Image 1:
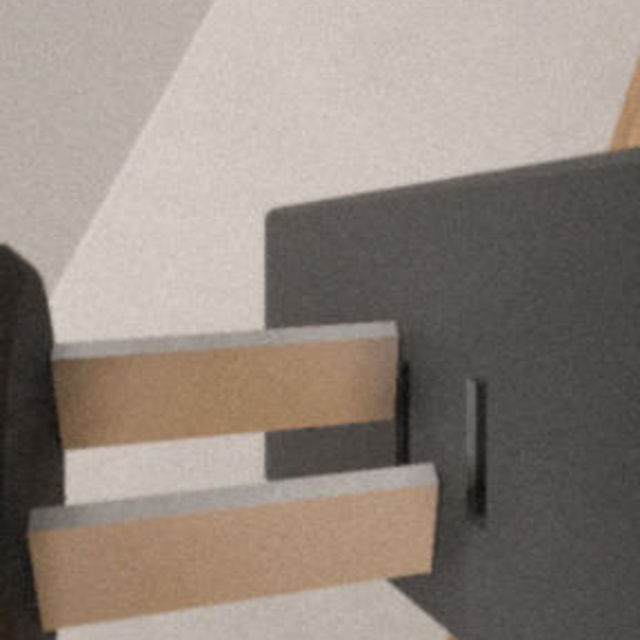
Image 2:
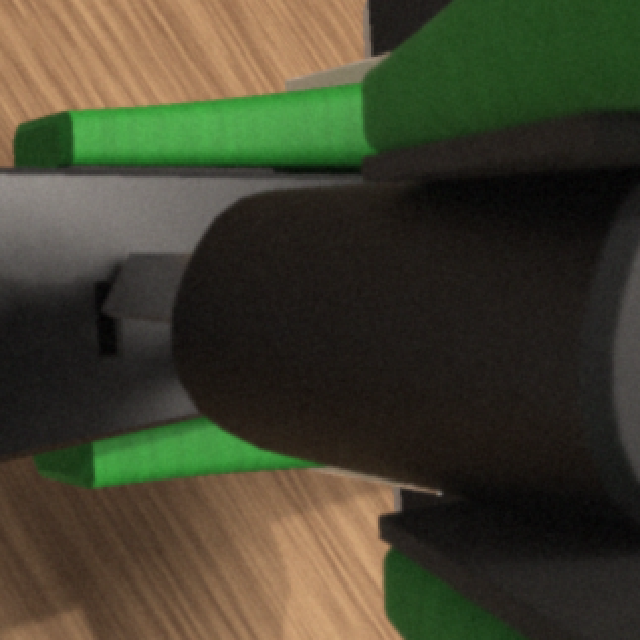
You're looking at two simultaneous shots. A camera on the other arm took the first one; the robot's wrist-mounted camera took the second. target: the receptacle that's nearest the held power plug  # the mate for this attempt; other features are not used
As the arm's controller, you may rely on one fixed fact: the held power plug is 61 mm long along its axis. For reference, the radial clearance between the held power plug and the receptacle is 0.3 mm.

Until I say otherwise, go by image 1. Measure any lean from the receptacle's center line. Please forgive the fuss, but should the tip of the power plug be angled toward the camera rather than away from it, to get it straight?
No
